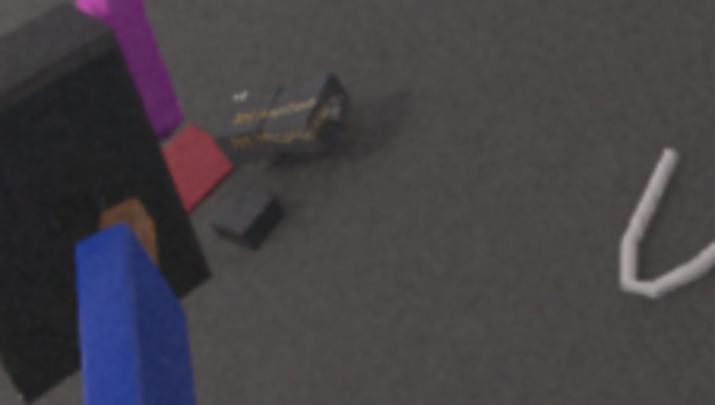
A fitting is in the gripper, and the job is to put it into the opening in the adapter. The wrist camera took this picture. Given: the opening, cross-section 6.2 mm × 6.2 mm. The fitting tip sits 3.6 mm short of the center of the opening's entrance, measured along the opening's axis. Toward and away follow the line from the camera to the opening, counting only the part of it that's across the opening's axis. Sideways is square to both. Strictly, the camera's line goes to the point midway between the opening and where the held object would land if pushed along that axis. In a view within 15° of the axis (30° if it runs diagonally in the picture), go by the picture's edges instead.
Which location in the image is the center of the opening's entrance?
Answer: x=81, y=213
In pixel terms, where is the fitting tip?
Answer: x=126, y=220
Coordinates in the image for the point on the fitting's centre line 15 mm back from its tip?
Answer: x=134, y=306
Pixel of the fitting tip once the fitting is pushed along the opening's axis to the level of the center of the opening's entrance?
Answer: x=113, y=209
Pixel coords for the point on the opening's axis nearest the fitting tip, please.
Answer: x=93, y=225
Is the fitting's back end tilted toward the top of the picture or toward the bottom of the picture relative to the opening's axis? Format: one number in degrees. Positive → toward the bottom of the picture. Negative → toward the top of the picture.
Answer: +24
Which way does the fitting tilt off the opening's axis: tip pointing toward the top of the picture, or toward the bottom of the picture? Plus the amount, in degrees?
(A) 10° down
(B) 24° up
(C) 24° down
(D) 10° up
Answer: B
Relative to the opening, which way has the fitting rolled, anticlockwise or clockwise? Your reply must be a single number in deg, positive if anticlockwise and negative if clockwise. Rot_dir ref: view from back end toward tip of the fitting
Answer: +8
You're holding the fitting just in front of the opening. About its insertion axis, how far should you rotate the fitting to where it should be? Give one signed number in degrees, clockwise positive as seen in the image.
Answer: +8°
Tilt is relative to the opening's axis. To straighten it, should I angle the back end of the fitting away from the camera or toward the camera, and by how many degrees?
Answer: Away from the camera, 6 degrees
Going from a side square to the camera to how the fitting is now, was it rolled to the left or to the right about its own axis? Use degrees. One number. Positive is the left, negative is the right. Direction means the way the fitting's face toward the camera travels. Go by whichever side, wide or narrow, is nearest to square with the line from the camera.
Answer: +23
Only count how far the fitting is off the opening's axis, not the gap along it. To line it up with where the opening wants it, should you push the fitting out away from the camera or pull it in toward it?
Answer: Pull in
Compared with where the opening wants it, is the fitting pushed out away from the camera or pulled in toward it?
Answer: Pushed out
